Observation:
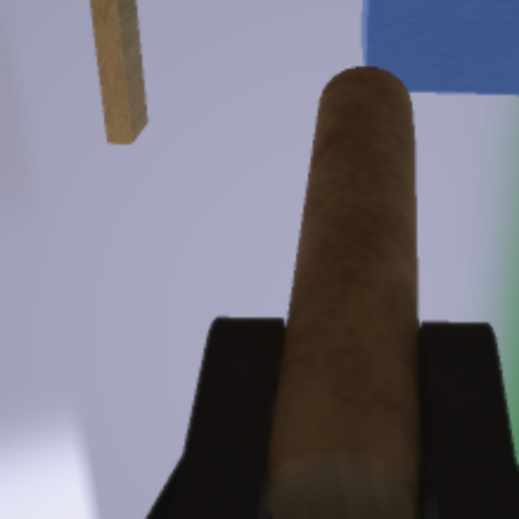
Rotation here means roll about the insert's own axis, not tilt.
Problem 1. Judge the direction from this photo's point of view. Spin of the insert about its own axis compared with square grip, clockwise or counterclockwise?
counterclockwise
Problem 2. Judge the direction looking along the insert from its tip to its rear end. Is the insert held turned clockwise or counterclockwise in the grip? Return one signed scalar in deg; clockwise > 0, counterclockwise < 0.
8
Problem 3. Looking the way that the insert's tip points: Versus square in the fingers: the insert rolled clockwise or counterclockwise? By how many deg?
counterclockwise, 8 degrees
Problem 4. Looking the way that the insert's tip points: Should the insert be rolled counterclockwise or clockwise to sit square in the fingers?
clockwise
